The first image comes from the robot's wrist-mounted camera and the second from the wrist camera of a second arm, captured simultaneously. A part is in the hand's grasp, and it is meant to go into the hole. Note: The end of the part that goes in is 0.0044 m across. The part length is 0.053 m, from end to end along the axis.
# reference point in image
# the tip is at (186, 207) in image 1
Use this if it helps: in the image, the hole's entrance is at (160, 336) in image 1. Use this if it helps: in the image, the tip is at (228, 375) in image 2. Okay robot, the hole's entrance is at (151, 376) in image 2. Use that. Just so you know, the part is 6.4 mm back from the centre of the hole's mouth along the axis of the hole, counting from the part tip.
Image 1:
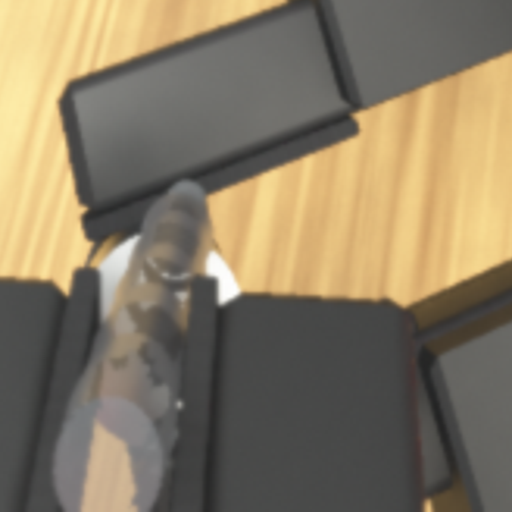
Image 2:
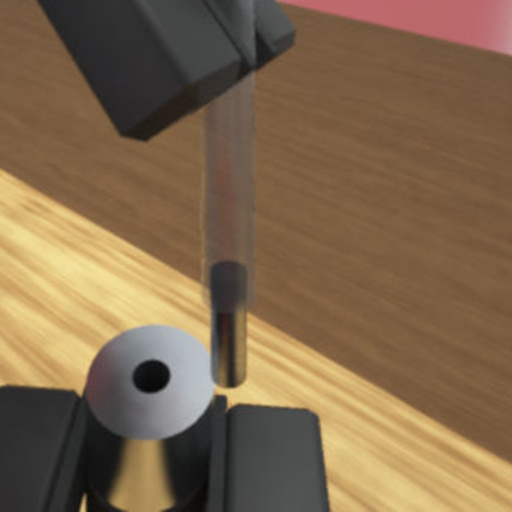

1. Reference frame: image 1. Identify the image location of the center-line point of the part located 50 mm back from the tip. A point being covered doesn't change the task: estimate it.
(116, 439)
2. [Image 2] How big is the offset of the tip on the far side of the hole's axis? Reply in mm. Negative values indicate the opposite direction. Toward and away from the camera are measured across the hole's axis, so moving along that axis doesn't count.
-6
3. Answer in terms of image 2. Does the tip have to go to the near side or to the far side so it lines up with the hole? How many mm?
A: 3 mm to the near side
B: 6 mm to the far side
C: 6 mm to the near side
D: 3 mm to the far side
B
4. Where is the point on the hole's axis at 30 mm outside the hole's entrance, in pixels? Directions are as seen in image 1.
(173, 429)
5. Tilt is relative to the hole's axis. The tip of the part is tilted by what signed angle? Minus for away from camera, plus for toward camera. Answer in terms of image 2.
+9°
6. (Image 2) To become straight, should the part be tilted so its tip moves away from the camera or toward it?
It should be tilted so its tip moves away from the camera.
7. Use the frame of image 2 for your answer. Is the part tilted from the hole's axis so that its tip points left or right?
Right
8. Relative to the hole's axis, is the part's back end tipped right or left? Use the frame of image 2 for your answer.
Left
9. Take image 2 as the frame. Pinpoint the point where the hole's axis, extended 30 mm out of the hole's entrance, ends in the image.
(158, 164)
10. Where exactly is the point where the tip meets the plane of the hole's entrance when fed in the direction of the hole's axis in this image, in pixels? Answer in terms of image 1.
(182, 198)
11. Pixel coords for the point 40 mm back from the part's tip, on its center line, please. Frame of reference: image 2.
(227, 37)
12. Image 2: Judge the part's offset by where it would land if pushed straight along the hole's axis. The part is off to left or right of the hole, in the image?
Right
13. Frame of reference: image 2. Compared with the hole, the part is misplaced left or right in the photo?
Right
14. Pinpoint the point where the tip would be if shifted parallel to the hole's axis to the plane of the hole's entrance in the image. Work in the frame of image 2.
(226, 420)
